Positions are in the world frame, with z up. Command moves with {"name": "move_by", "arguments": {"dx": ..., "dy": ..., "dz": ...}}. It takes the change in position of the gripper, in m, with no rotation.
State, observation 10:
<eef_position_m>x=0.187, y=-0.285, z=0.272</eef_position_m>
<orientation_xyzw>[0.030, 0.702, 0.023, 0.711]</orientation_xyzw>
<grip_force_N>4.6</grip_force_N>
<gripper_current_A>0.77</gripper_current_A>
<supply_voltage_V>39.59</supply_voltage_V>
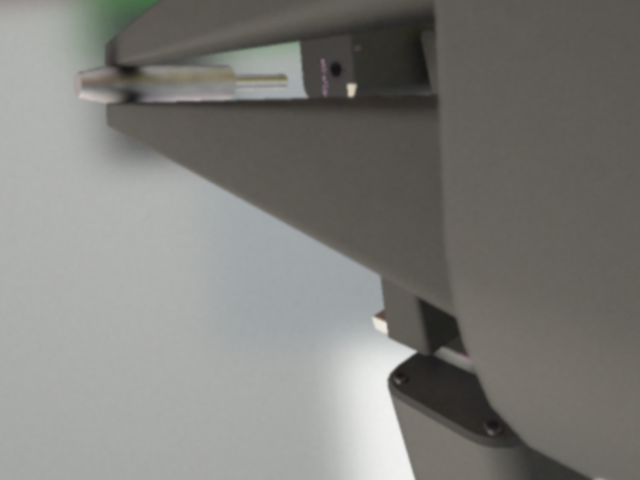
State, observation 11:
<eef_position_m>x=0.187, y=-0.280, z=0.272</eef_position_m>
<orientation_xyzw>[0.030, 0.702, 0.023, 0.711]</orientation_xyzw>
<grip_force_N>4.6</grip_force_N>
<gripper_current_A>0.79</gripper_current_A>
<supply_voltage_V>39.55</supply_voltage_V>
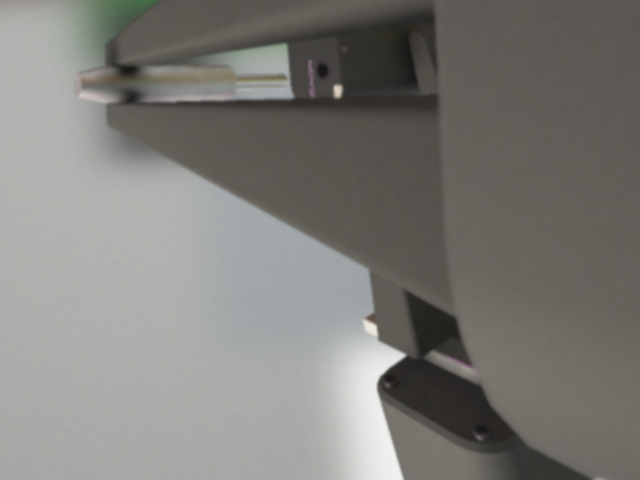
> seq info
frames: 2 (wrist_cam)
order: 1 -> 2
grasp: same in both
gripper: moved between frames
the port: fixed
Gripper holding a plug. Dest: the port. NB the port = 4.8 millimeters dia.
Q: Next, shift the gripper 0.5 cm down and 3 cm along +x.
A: {"name": "move_by", "arguments": {"dx": 0.030, "dy": 0.000, "dz": -0.005}}
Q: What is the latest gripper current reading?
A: 0.79 A
